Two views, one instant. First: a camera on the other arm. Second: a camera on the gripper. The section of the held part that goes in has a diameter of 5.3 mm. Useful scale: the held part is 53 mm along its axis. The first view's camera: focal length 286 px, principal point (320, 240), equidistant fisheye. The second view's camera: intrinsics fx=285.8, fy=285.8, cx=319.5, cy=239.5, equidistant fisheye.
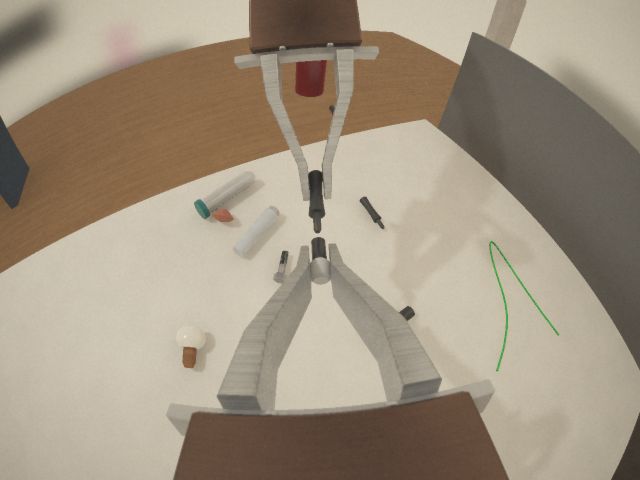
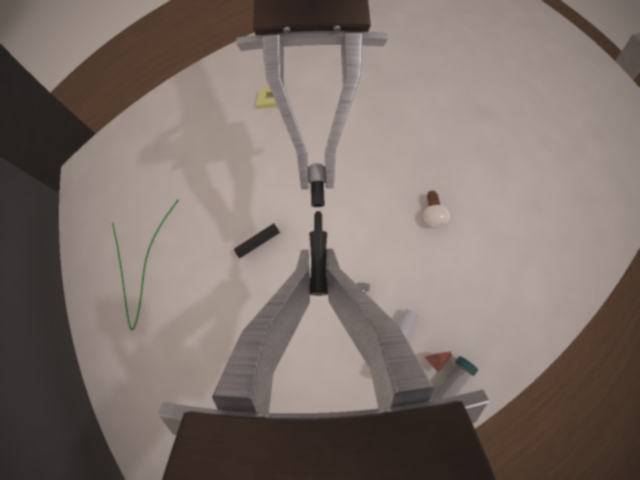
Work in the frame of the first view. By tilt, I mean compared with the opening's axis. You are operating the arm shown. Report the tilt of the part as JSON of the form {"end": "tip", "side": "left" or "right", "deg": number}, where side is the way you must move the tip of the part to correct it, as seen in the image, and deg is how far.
{"end": "tip", "side": "right", "deg": 2}

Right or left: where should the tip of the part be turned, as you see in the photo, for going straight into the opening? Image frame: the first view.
right

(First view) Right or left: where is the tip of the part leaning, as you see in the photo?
left

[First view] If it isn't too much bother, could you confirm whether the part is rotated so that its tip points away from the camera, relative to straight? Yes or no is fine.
Yes

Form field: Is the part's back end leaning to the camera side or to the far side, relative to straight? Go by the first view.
The back end leans 6° to the camera side.

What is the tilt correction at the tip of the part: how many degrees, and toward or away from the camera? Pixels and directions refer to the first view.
6° toward the camera

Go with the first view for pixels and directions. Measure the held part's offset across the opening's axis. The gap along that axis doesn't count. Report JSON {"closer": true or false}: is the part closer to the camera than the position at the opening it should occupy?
{"closer": true}

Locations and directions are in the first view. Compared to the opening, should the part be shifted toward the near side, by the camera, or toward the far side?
Toward the far side, 2.7 mm.

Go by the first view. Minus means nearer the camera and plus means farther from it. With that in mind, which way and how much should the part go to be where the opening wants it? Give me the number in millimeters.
+2.7 mm
